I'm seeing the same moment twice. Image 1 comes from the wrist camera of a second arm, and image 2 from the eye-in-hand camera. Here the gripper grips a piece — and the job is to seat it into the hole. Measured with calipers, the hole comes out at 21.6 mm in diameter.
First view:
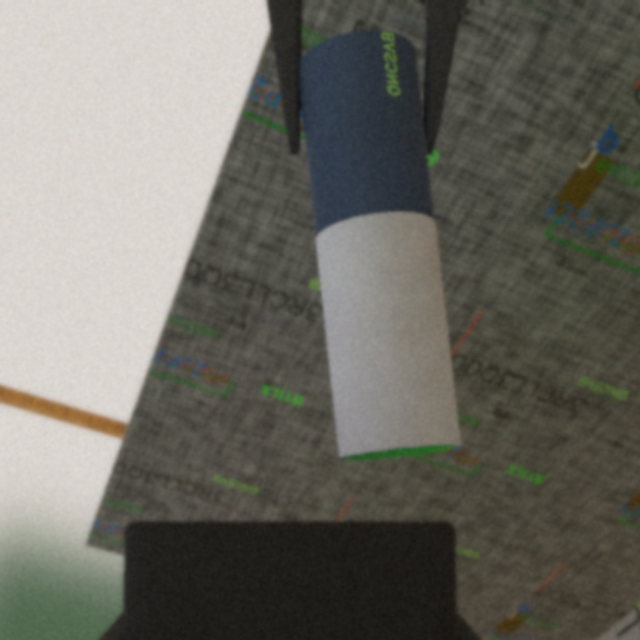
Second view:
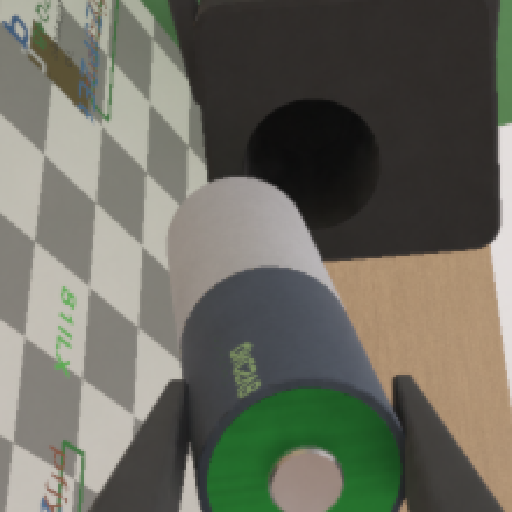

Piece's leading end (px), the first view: (399, 453)
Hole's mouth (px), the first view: (329, 521)
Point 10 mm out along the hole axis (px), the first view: (329, 460)
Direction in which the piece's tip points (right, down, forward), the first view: [0.11, 0.99, -0.04]
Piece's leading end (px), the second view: (236, 243)
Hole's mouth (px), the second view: (312, 165)
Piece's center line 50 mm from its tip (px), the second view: (278, 388)
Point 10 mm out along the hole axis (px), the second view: (315, 184)
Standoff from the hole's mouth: 1.2 cm
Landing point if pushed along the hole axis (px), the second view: (236, 218)
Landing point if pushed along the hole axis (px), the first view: (400, 521)
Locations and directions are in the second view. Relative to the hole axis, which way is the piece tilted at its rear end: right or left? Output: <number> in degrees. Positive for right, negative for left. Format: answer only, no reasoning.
6
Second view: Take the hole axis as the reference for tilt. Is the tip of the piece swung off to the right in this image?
No.
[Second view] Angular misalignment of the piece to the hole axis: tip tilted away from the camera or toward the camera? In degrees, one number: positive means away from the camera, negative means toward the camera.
1
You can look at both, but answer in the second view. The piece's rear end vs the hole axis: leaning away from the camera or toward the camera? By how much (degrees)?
Toward, 1°
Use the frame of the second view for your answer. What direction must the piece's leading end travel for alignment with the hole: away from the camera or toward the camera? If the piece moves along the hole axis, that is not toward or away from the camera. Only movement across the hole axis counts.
Toward
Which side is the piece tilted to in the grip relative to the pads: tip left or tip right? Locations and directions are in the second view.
Left
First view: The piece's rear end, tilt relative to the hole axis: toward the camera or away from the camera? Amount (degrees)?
Toward, 1°
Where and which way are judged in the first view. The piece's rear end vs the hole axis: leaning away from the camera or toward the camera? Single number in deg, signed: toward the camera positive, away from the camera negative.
1
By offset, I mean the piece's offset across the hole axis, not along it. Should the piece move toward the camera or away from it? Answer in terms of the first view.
toward
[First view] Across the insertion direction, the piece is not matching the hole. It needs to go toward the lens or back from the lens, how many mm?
Toward the lens, 9 mm.
